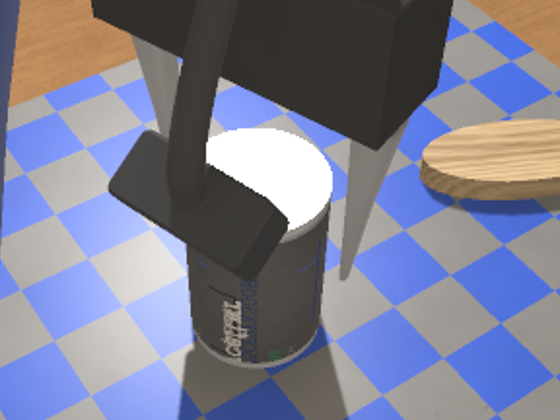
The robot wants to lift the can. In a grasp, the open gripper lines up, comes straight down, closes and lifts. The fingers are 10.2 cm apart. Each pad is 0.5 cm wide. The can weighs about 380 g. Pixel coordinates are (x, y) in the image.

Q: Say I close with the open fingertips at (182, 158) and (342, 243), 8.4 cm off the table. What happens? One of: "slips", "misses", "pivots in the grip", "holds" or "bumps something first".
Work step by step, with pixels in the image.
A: Way in: clear.
The fingers overlap it by 2.6 cm from their tips.
Width at the pads: 7.1 cm
Once gripped, the pads press on it about 10° from head-on.
Weight: about 380 g
Center of mass: (256, 252), 1.0 cm horizontally from the middle of where it's gripped
The pads can hold that.
Answer: holds
